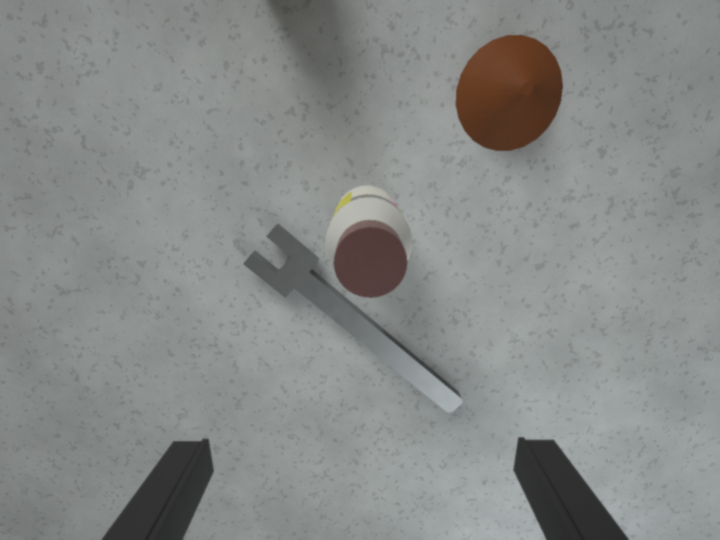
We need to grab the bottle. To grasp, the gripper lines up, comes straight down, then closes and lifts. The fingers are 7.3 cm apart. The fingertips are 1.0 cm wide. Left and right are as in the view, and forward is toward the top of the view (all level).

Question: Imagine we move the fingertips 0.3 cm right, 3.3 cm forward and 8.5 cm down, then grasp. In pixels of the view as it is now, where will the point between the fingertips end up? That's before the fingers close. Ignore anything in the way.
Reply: [368, 240]

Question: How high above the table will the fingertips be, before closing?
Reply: 8.1 cm

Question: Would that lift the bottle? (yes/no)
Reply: yes
